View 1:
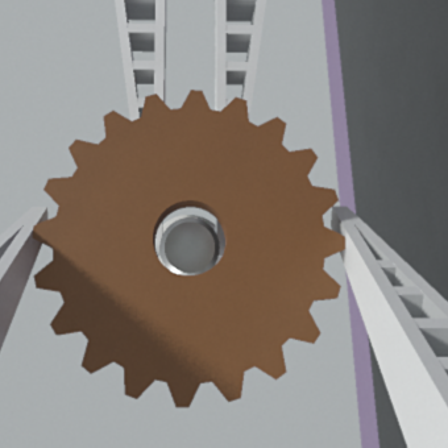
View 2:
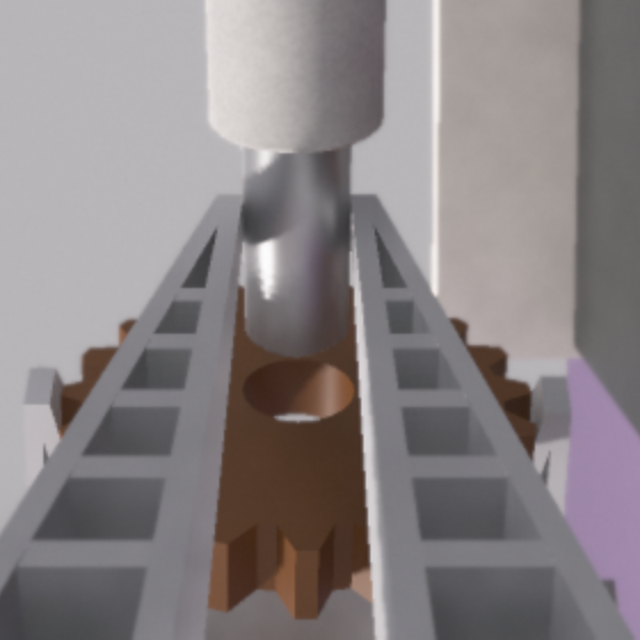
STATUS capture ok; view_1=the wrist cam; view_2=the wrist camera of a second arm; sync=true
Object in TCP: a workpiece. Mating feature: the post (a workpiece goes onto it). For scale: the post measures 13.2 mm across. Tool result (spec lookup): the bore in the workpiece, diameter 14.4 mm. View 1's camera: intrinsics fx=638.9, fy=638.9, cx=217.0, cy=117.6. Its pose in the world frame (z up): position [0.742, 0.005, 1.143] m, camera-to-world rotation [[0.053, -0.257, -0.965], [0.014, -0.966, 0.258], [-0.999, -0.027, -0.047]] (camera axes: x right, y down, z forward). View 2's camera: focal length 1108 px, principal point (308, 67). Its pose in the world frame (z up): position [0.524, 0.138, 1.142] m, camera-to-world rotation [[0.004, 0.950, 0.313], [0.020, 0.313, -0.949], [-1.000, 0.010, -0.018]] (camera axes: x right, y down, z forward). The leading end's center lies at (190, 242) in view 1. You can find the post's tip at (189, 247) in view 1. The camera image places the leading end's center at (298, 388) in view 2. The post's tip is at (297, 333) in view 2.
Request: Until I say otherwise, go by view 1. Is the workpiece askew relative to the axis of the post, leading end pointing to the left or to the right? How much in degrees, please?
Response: right, 1 degree

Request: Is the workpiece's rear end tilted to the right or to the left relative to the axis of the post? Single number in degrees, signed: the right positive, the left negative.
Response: -1

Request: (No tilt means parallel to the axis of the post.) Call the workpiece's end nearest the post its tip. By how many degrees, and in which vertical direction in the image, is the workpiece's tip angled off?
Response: 2° down

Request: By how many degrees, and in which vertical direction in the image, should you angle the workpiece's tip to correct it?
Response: 2° up
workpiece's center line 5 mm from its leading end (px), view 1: (190, 239)
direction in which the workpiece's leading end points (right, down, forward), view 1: [-0.03, 0.30, 0.95]
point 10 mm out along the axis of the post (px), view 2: (297, 400)
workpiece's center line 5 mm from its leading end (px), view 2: (297, 422)
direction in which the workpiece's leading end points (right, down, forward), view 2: [0.02, -0.96, -0.27]
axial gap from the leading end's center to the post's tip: 7.9 mm
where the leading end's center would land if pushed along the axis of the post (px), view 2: (298, 335)
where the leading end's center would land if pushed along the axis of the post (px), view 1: (190, 244)

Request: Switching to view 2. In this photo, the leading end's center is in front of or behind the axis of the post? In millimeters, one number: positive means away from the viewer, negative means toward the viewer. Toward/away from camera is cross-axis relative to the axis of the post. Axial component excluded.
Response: -0.5

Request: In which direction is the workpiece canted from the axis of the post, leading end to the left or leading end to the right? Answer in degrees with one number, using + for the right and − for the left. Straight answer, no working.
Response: 1

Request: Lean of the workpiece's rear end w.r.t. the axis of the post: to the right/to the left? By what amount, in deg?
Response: left, 1 degree
